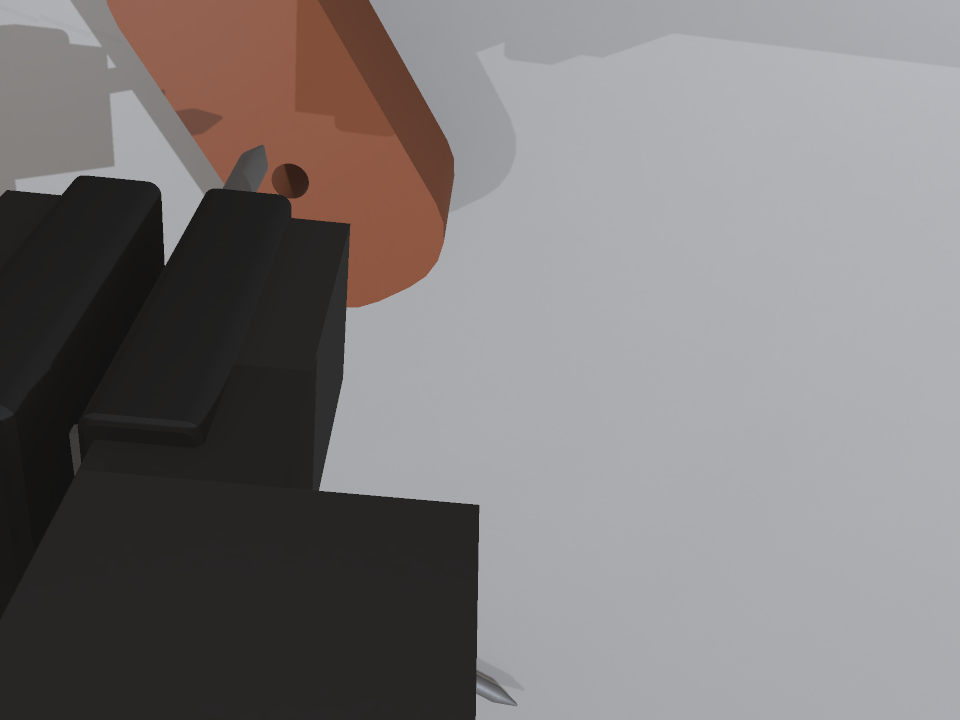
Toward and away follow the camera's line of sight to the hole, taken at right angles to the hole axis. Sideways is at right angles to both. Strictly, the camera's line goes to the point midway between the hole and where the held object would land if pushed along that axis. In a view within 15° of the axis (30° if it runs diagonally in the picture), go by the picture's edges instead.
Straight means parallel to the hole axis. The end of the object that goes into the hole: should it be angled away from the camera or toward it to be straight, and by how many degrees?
Away from the camera, 2°

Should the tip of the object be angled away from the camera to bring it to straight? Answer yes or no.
yes

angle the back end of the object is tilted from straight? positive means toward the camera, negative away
-2°

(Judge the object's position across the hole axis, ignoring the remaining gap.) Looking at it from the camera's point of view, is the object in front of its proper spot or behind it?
front

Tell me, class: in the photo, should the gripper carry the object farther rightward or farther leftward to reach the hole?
It should carry it farther rightward.

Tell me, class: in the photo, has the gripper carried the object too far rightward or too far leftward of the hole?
It has carried it too far leftward.
